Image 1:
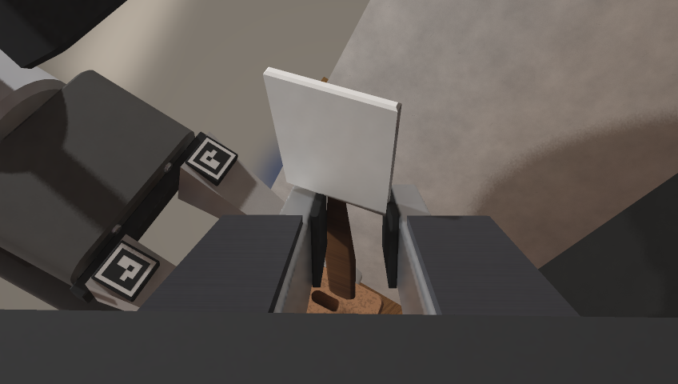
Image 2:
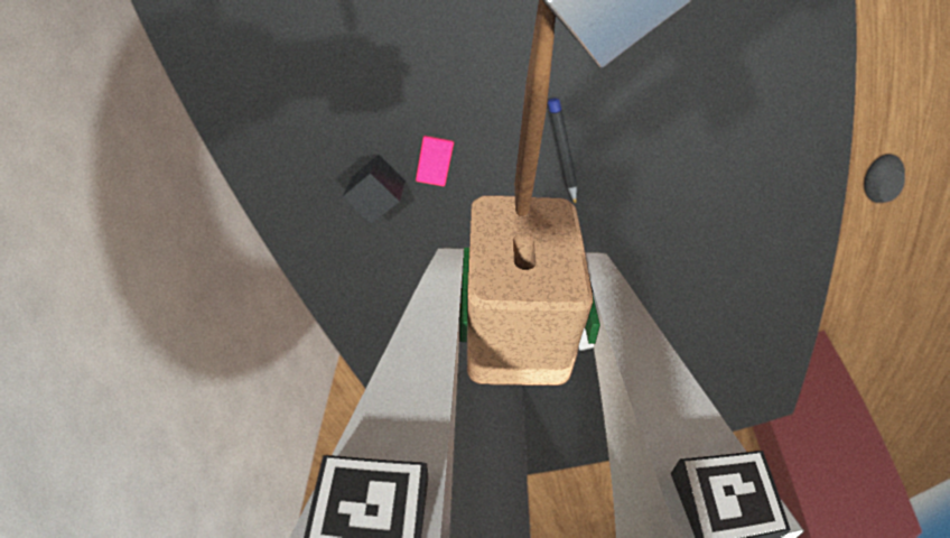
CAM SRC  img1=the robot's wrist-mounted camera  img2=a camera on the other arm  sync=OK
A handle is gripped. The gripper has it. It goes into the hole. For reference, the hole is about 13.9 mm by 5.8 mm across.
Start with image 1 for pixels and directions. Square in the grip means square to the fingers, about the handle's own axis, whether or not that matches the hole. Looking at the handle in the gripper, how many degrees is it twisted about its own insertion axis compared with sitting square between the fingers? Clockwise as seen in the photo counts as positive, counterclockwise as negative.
22°
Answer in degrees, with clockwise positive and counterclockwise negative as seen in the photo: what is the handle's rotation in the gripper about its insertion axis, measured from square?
+22°
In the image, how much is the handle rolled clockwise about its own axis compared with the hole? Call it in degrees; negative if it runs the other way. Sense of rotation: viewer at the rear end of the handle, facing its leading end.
0
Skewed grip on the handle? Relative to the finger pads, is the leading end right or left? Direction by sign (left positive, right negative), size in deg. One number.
0
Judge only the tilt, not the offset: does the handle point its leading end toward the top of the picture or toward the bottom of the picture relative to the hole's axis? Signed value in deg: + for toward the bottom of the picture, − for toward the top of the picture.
6
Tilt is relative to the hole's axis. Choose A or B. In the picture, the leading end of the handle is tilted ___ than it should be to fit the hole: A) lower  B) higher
A
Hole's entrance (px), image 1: (325, 300)
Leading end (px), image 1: (342, 295)
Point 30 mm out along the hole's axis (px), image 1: (340, 281)
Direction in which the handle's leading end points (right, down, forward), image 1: [0.03, 0.57, 0.82]
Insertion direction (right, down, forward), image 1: [-0.21, 0.47, 0.86]
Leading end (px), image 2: (520, 205)
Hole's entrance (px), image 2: (524, 251)
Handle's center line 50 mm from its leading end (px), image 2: (542, 44)
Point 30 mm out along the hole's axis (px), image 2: (534, 156)
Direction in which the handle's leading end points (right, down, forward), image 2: [-0.01, 0.48, 0.88]
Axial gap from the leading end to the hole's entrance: 12.0 mm
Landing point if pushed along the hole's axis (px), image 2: (517, 239)
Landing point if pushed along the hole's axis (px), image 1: (336, 302)
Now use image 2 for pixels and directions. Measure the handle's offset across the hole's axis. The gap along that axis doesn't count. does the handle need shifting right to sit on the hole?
yes
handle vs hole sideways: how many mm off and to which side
2.3 mm, left
